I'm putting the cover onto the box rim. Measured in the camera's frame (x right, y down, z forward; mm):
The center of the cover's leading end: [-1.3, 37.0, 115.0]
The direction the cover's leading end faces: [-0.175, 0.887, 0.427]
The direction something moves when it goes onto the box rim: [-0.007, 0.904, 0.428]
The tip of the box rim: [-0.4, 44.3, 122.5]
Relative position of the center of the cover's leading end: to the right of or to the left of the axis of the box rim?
left
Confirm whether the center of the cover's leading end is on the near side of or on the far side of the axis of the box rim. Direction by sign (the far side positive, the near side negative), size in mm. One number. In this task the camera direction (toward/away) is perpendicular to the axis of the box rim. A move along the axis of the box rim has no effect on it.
-3.7
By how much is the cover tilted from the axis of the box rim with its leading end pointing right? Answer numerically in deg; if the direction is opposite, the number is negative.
-9.7
